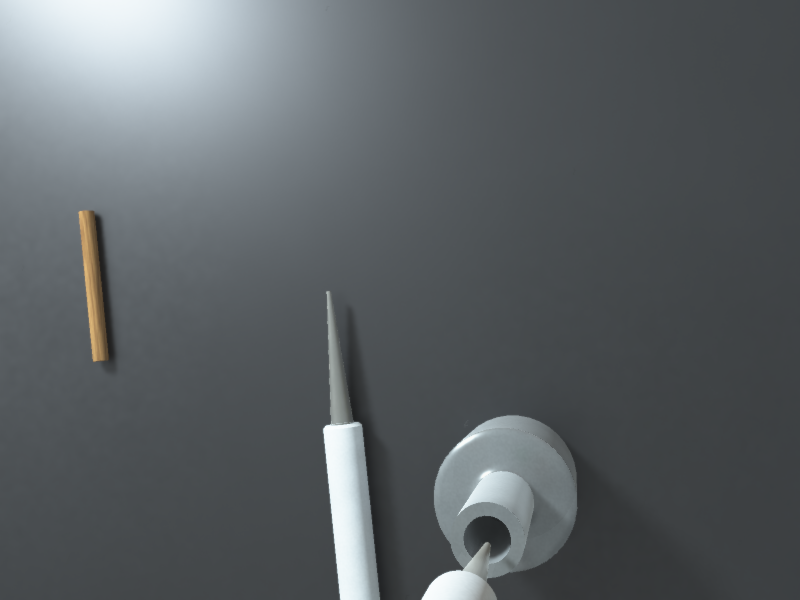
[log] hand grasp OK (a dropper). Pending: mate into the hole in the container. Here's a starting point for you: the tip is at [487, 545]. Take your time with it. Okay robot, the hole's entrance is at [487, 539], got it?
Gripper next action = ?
It's lined up and straight, so slide it straight in.
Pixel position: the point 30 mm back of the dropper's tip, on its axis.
[472, 581]
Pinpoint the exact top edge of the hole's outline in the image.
[487, 515]
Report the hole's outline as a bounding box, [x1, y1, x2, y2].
[463, 515, 511, 563]
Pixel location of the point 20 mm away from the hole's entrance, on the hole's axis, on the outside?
[477, 561]
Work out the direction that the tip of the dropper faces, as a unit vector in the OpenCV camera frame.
[0.20, 0.05, 0.98]
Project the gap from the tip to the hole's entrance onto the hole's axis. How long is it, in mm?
Can't tell exactly from nearly end-on: about 0 to 19 mm. A side view would help.
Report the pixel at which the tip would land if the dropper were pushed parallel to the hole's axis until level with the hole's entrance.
[488, 542]
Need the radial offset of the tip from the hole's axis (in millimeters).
0.7 mm
